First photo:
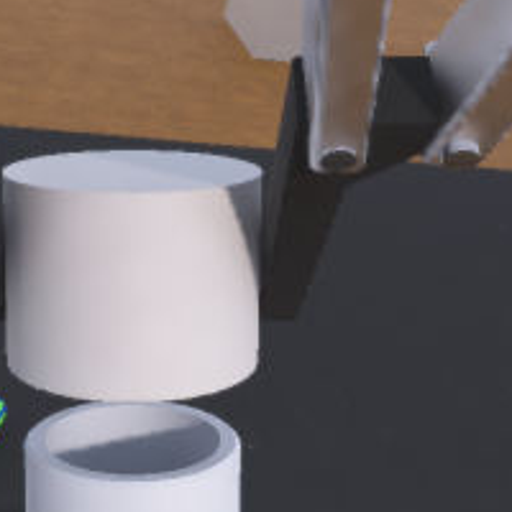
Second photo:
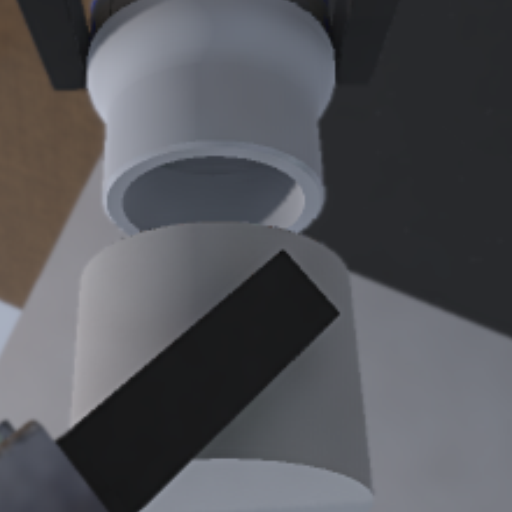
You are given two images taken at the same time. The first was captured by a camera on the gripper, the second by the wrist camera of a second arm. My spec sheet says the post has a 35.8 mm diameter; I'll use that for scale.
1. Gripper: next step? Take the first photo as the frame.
It's lined up and straight, so push it straight on.
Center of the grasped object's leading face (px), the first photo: (132,358)
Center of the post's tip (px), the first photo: (132,437)
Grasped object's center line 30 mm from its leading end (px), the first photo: (131,178)
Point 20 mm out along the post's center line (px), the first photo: (132,322)
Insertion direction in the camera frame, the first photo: [0.00, 0.98, 0.20]
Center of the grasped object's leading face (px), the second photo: (214,285)
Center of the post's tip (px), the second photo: (213,205)
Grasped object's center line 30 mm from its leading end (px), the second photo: (218,495)
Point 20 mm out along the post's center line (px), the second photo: (215,324)
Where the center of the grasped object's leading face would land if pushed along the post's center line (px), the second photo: (213,205)
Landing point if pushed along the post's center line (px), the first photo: (132,437)
